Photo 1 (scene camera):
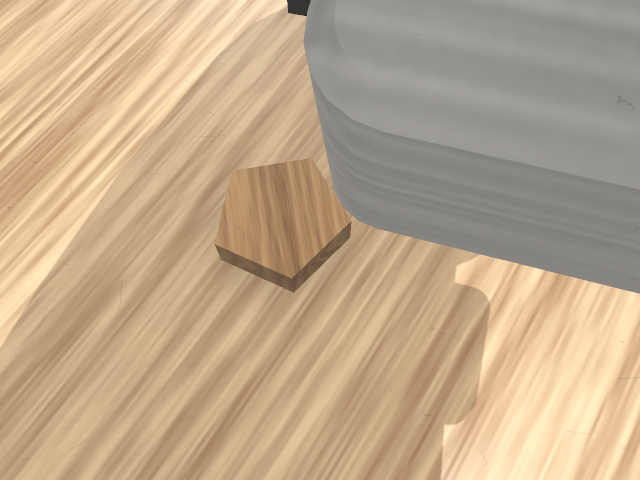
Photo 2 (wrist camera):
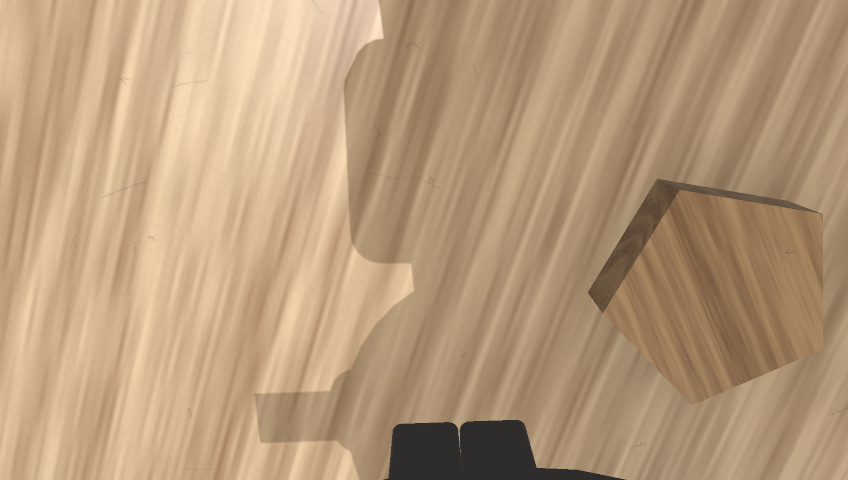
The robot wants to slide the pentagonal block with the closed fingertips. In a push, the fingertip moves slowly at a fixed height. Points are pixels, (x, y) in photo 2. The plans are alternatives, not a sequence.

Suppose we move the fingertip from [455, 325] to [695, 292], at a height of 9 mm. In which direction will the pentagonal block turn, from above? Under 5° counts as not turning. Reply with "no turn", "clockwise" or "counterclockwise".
no turn

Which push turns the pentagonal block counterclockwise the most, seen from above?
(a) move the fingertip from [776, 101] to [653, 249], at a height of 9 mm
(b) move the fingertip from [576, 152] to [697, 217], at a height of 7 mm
(a)
